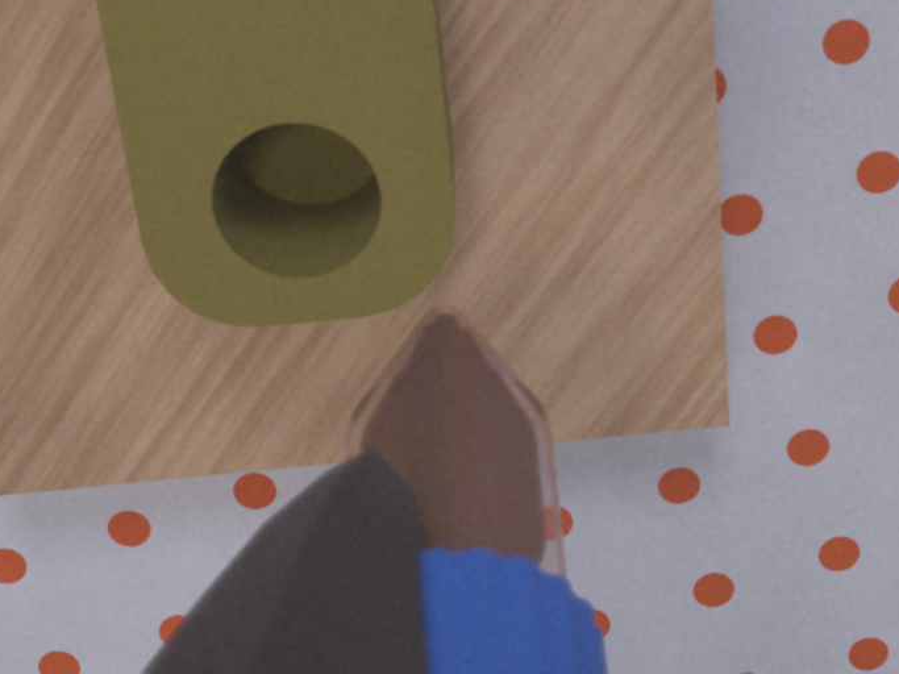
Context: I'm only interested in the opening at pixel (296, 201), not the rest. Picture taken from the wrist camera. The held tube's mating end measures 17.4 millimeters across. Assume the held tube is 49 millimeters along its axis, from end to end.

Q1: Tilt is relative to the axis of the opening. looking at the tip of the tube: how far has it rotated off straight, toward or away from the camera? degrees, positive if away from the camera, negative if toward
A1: -12°

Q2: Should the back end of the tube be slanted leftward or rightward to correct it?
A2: It should be slanted leftward.

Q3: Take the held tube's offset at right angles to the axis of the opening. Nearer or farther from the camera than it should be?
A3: nearer

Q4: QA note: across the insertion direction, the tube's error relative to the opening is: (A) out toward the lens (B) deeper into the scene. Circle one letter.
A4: A

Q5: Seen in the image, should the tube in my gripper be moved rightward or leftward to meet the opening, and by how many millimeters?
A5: Leftward, 16 mm

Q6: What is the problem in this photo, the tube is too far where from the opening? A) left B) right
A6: B

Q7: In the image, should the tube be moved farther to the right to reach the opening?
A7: No
